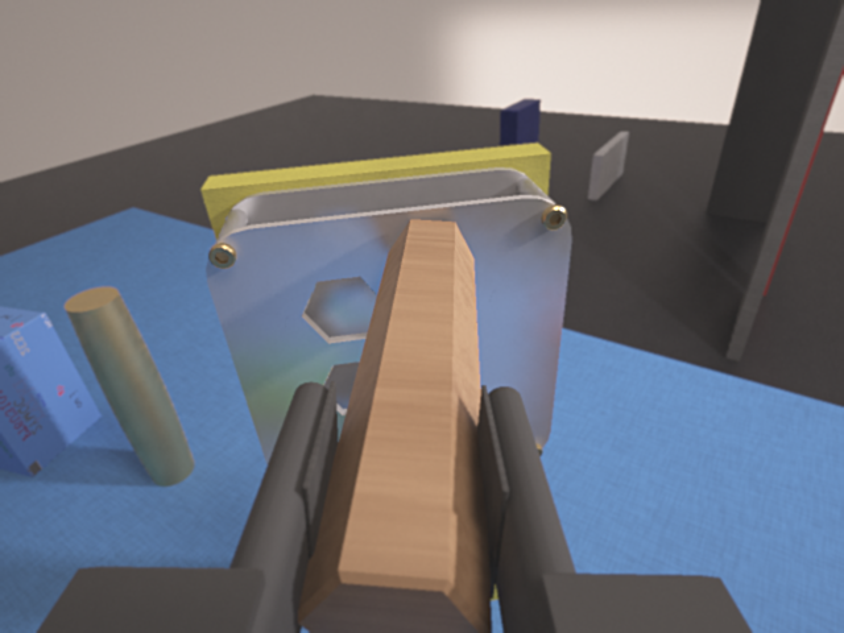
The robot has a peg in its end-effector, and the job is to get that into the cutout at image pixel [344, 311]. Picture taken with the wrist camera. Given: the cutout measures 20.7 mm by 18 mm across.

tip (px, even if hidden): (431, 254)
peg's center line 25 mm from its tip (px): (425, 309)
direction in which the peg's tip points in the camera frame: [0.06, -0.54, 0.84]
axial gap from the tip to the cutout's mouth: 2.1 mm
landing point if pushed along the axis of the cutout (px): (429, 250)
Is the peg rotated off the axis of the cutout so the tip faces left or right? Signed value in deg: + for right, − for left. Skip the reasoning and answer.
12
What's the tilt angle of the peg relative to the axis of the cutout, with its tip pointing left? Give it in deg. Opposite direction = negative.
-12
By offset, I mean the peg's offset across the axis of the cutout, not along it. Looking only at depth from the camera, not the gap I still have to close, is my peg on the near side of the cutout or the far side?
It's on the near side.
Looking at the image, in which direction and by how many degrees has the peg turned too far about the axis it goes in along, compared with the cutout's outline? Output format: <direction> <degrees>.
clockwise 6
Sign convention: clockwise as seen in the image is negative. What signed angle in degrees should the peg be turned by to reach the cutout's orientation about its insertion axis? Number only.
6
